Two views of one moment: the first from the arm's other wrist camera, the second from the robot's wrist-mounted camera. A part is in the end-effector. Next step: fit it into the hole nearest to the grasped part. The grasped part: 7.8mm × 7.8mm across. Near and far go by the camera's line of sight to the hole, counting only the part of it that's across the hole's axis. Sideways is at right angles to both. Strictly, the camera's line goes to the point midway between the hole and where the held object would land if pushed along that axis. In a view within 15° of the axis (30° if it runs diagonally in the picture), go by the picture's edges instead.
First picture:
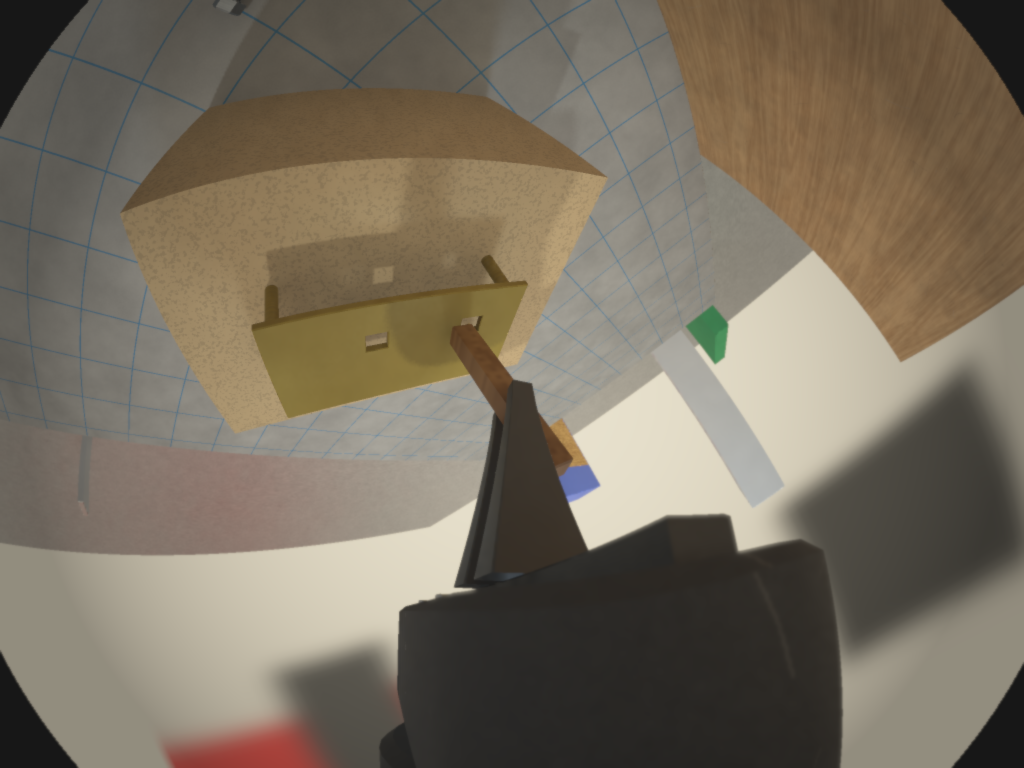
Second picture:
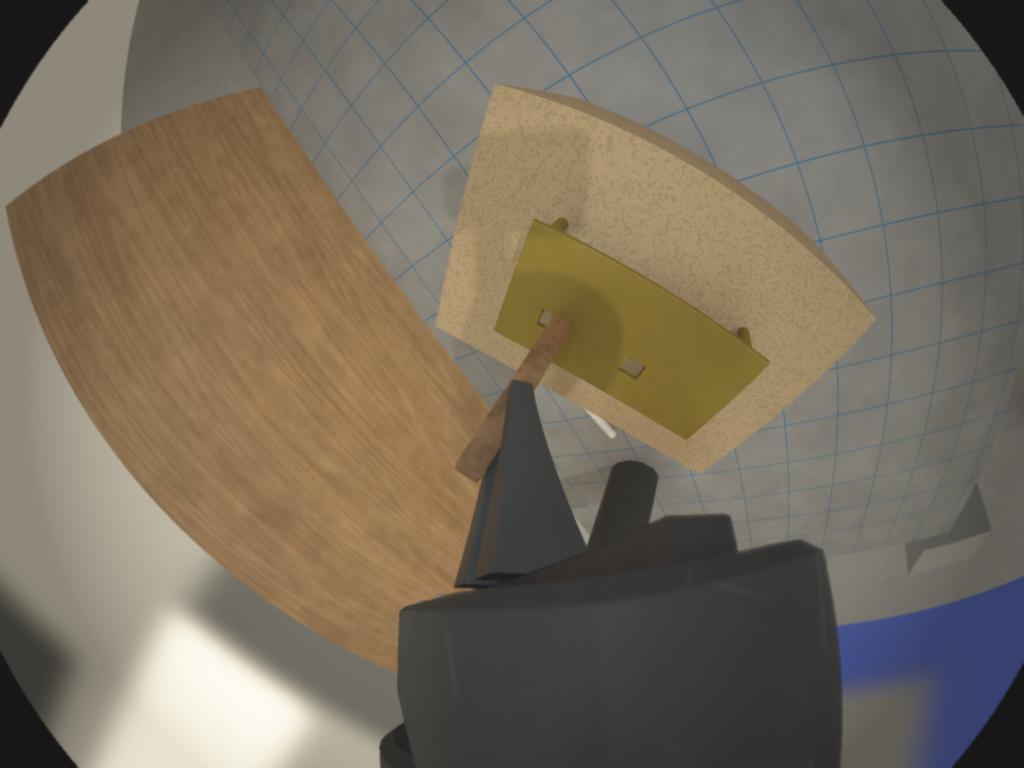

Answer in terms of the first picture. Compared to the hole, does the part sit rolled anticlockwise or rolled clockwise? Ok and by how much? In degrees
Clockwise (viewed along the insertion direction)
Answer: 3 degrees clockwise
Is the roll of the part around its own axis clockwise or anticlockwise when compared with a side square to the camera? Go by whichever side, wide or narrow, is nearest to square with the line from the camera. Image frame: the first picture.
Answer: Clockwise
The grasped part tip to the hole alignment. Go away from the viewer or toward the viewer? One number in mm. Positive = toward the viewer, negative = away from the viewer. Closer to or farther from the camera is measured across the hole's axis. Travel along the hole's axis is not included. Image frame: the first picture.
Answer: 0.1
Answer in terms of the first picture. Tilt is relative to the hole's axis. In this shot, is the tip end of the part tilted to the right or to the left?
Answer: It's tilted to the left.
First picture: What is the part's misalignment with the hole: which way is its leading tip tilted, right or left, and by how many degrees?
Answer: Left, 6 degrees
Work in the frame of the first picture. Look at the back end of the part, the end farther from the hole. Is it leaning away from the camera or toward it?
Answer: Toward it
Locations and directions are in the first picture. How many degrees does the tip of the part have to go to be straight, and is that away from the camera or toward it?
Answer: 9°, toward the camera
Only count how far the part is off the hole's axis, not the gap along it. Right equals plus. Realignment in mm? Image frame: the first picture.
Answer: 4.9 mm
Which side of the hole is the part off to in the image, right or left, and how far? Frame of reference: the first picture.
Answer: Left, 4.9 mm
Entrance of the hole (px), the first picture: (470, 325)
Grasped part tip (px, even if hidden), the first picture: (459, 332)
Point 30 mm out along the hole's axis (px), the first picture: (505, 390)
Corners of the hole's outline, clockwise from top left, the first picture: (462, 319), (482, 316), (478, 330), (458, 334)
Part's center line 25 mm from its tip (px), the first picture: (491, 377)
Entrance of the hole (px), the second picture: (549, 322)
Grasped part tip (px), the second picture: (561, 324)
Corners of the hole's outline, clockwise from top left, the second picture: (543, 309), (562, 319), (555, 335), (536, 324)
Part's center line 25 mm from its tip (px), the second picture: (530, 372)
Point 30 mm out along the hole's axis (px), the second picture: (517, 371)
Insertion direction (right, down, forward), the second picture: [0.40, -0.64, 0.66]
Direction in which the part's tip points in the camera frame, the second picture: [0.47, -0.73, 0.50]
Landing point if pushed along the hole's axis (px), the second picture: (561, 323)
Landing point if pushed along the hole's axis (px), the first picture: (459, 331)
